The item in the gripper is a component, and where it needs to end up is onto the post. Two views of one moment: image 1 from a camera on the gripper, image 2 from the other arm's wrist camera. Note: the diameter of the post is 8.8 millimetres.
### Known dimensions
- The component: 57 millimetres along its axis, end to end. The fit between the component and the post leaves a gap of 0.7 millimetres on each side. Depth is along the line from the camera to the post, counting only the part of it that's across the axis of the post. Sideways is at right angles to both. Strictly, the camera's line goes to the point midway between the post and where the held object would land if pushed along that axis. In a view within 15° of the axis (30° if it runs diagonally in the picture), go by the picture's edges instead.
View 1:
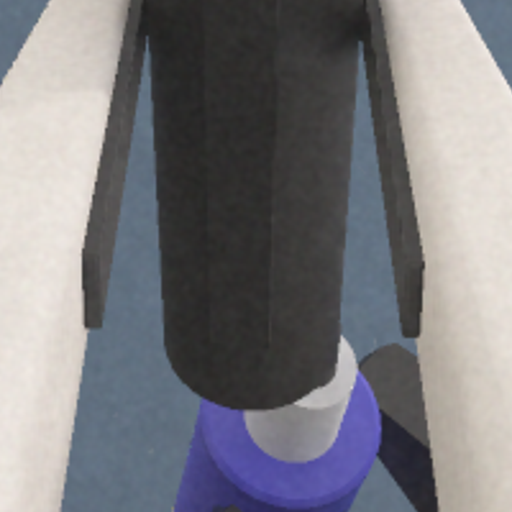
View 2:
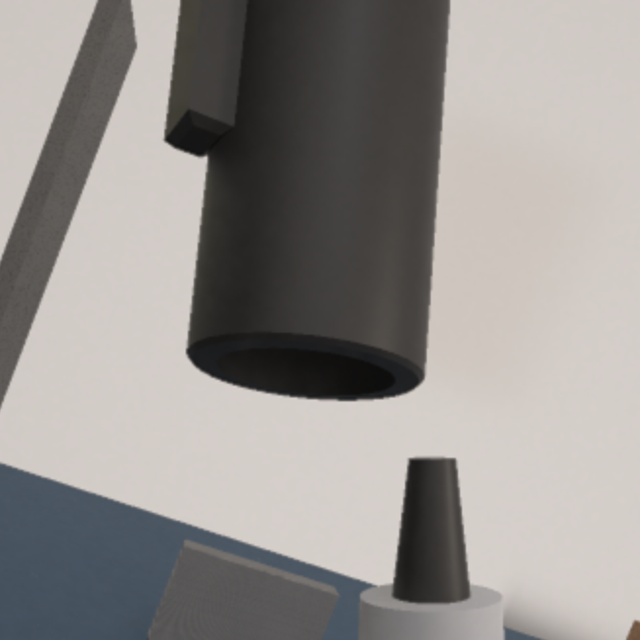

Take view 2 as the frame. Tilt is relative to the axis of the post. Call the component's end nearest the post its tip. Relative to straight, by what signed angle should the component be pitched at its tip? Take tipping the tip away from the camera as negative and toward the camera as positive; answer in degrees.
-12°
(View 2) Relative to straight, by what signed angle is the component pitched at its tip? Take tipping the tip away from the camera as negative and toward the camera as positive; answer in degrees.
+12°
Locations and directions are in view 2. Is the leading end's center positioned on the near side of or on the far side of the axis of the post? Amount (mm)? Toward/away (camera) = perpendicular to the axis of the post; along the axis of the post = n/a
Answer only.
3 mm to the far side
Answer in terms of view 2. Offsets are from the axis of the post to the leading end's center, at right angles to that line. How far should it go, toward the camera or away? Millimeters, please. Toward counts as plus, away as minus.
+3 mm
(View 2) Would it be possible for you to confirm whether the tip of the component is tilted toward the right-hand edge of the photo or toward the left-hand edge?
It is tilted toward the left-hand edge.
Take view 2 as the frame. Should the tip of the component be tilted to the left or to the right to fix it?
The tip should be tilted to the right.
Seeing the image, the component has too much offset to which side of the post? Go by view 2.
The left
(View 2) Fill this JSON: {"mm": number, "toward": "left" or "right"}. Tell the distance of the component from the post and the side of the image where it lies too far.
{"mm": 7, "toward": "left"}
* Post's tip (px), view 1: x=325, y=326
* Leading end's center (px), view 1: x=250, y=338
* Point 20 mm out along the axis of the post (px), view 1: x=370, y=207
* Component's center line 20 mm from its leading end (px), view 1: x=252, y=170
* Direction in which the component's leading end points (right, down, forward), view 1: [0.05, 0.73, 0.68]
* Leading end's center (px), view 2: x=307, y=374
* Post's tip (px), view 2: x=432, y=458
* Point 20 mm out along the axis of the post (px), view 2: x=435, y=87
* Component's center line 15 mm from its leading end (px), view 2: x=328, y=135
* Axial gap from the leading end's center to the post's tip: 5 mm
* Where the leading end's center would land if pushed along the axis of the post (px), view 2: x=307, y=455
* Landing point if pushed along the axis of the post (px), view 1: x=243, y=362
